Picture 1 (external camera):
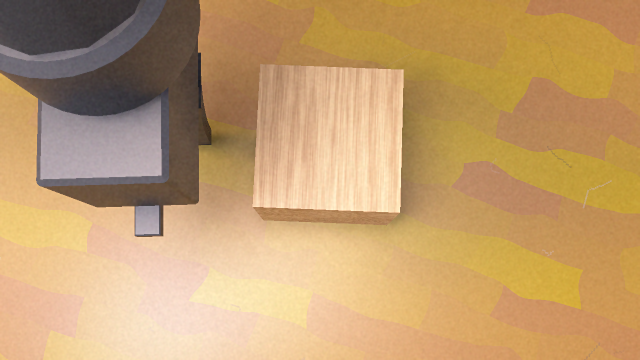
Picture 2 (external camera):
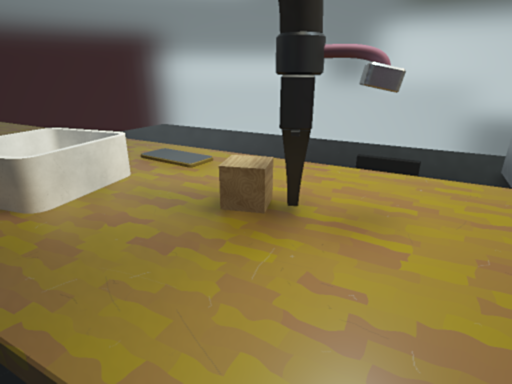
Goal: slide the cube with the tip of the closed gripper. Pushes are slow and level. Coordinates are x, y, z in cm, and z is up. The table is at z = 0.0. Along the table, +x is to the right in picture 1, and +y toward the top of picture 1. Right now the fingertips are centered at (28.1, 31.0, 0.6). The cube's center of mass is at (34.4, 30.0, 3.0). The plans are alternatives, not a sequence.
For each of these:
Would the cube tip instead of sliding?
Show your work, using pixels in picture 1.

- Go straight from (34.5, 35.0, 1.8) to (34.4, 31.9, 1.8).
Center of mass: (328, 150)
Path: (330, 50) to (327, 114)
The push is 1.8 cm up, and the edge of the base is 3.0 cm past the center of mass.
Tipping takes table friction over about 1.7, and most tables have less.
Answer: No

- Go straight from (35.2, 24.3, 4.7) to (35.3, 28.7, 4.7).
Center of mass: (328, 150)
Path: (346, 278) to (350, 171)
The push is 4.7 cm up, and the edge of the base is 3.1 cm past the center of mass.
Tipping takes table friction over about 0.7, and most tables have less.
Answer: No
